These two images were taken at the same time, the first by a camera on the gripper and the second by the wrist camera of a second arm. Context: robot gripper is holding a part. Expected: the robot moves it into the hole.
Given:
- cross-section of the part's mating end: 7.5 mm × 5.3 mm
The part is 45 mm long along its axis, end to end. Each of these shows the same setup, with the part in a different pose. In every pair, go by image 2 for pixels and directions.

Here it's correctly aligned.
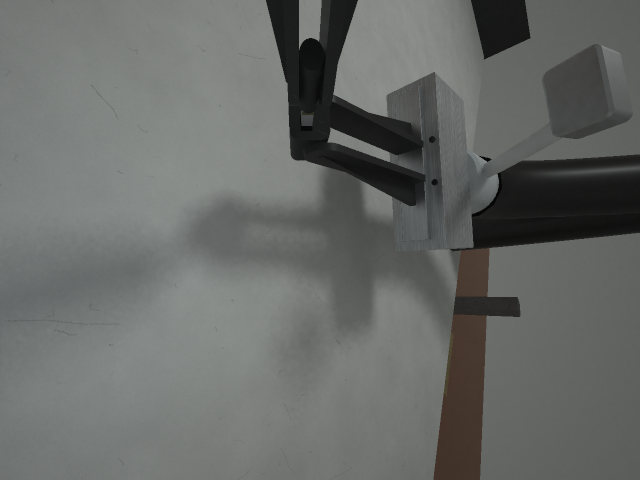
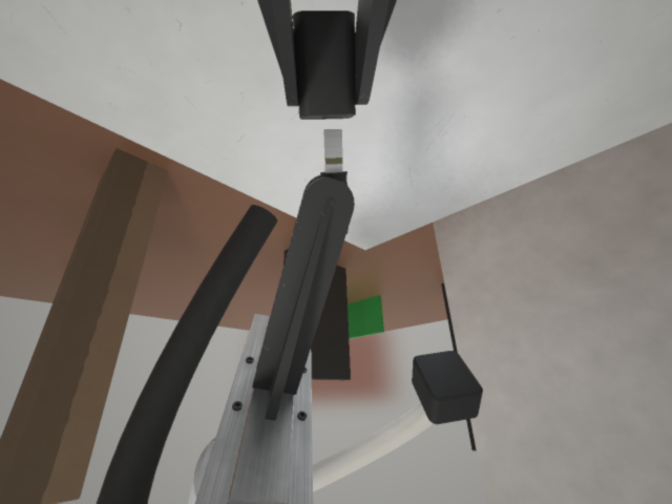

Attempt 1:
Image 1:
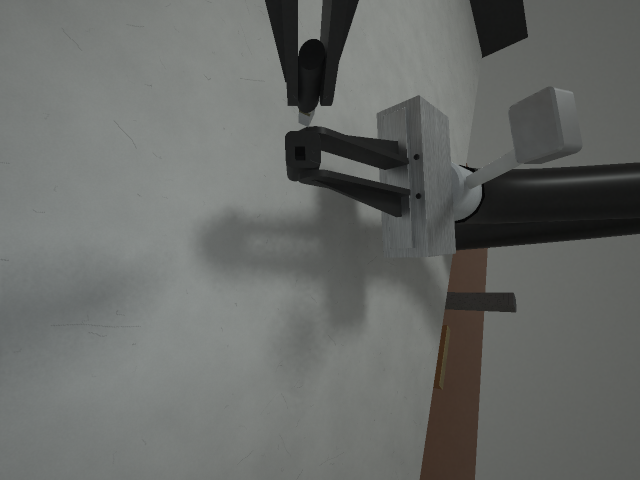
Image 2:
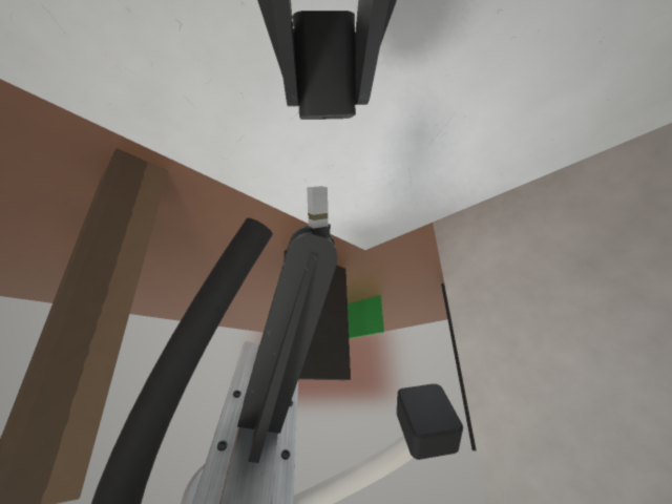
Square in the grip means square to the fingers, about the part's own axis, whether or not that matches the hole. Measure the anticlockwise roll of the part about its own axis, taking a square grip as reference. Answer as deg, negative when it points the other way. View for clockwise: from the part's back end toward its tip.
-25
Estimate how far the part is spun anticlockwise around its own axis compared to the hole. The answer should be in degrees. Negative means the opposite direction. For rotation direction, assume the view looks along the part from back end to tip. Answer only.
-25
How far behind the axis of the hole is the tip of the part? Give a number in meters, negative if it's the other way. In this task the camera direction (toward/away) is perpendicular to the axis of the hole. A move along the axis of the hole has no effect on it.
-0.0033

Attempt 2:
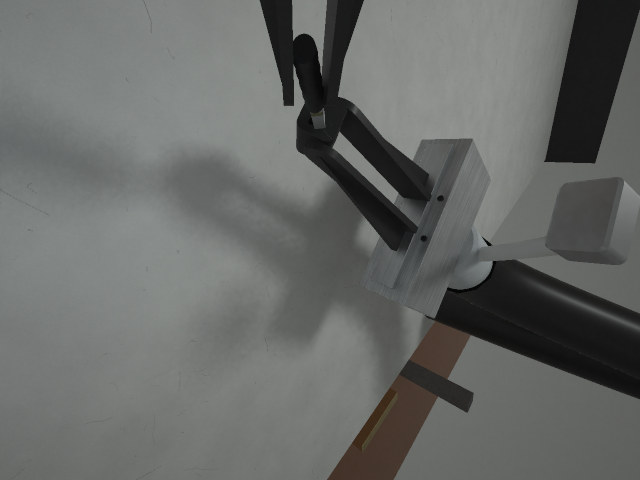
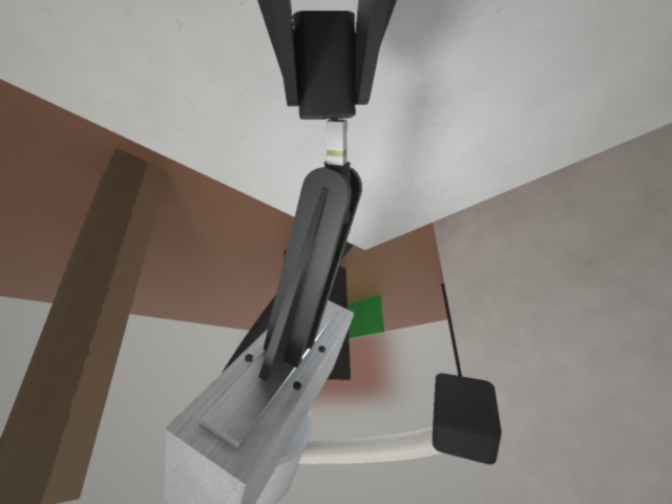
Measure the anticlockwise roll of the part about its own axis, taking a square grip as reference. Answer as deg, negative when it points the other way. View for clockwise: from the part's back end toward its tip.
-1
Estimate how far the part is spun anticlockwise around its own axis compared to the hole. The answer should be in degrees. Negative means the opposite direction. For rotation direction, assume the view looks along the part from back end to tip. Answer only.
+27
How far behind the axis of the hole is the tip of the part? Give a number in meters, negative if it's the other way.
-0.0021
